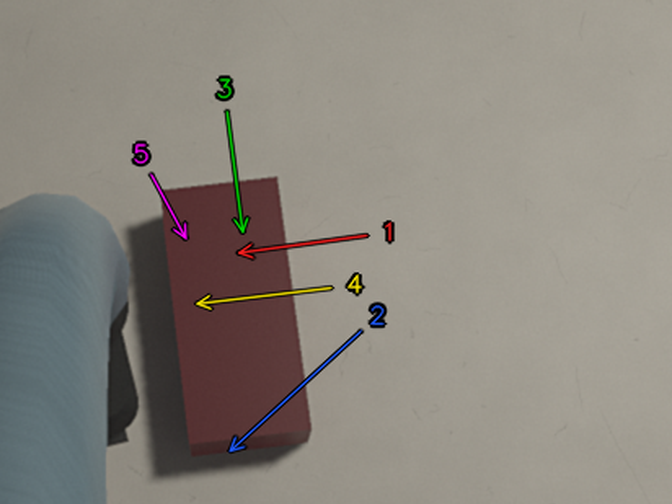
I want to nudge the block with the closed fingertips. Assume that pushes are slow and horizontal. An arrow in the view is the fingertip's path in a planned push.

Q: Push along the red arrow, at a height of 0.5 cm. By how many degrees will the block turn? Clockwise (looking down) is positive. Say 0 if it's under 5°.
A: -19
